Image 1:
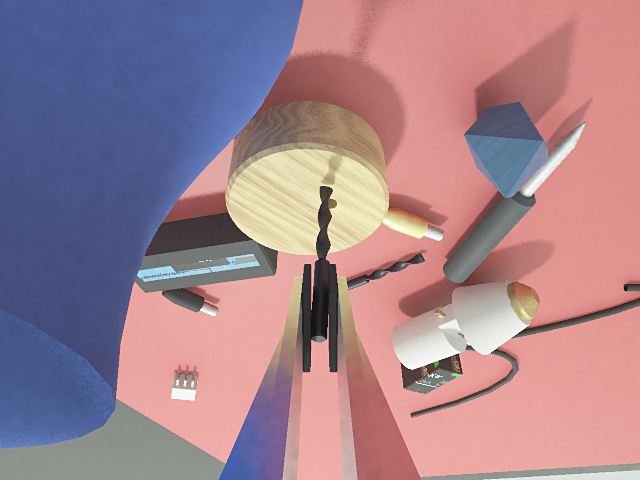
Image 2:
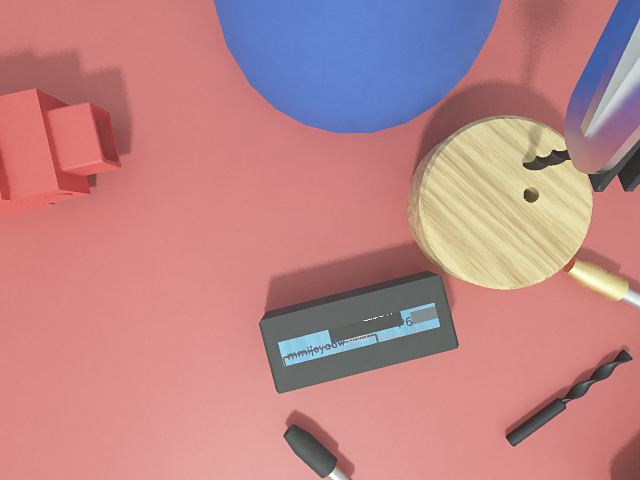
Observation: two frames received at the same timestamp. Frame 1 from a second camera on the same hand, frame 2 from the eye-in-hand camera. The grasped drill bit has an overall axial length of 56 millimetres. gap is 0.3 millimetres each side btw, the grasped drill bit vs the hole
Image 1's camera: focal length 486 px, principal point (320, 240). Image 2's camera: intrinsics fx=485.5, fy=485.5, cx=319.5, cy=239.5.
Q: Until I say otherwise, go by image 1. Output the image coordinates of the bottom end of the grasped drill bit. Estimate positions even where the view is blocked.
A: (326, 188)
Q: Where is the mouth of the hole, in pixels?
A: (329, 204)
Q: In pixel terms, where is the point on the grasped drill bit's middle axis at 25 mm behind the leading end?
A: (323, 247)
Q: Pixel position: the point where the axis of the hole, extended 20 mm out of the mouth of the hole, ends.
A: (330, 248)
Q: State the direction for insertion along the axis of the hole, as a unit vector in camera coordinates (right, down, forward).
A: [0.00, -0.78, 0.62]
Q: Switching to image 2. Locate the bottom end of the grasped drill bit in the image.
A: (529, 165)
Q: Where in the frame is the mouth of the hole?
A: (531, 194)
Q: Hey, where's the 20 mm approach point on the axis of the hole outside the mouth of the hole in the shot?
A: (561, 189)
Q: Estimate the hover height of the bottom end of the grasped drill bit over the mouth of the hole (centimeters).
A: 0.15
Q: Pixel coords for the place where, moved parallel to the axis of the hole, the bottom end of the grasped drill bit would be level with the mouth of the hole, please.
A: (527, 166)
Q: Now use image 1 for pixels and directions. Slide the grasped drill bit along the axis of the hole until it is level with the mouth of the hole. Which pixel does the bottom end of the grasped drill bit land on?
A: (326, 185)
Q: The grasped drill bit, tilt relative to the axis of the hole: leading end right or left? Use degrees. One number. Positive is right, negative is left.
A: +2
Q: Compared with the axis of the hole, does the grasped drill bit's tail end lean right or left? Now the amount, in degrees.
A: 2° left
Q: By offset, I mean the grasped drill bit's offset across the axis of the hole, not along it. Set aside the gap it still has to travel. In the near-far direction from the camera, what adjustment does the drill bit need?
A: Move it farther from the camera.
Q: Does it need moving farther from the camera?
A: Yes.
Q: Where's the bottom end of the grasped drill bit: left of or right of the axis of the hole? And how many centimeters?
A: 0.12 cm left
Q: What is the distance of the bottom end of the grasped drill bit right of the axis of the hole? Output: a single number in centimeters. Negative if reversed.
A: -0.12
